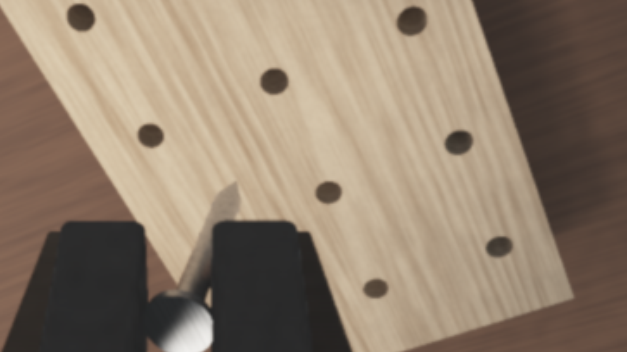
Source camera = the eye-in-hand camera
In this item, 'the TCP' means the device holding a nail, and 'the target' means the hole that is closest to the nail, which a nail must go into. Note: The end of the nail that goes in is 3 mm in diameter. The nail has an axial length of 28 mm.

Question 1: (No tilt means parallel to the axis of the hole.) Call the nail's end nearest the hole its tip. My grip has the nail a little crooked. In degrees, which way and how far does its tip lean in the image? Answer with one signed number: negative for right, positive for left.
-8°

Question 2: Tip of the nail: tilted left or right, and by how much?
Right by 8°

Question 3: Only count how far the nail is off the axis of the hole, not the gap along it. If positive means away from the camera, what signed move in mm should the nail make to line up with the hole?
+2.8 mm

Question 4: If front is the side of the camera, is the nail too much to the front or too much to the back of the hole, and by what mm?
Too much to the front, 2.8 mm.

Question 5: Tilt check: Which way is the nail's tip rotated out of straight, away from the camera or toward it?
The tip is rotated 3° away from the camera.

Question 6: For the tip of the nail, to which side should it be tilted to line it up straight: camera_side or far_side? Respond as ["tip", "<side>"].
["tip", "camera_side"]

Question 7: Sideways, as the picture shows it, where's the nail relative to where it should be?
Too far left

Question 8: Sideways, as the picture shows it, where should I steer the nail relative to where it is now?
Further right
